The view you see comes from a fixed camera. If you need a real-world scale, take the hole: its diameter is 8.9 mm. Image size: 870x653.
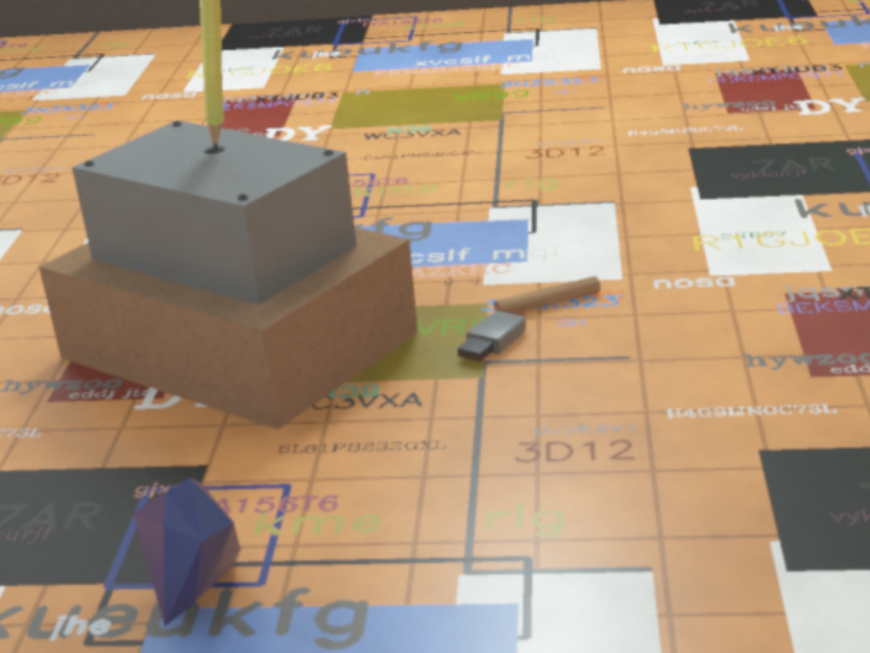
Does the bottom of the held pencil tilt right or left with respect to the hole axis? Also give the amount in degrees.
Left, 6.2 degrees
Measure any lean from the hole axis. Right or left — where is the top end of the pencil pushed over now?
It is pushed over to the right.
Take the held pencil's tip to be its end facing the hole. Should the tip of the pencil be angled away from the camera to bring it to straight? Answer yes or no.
no
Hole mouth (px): (214, 149)
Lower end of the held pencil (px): (215, 149)
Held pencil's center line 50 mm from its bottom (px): (211, 43)
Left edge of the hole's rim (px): (204, 151)
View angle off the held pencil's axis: 60.4 degrees
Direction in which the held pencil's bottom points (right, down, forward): [-0.06, 0.74, 0.67]
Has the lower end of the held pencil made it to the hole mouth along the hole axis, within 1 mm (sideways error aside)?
Yes
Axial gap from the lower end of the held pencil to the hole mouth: 0 mm
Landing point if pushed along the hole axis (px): (215, 150)
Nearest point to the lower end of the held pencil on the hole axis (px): (214, 149)
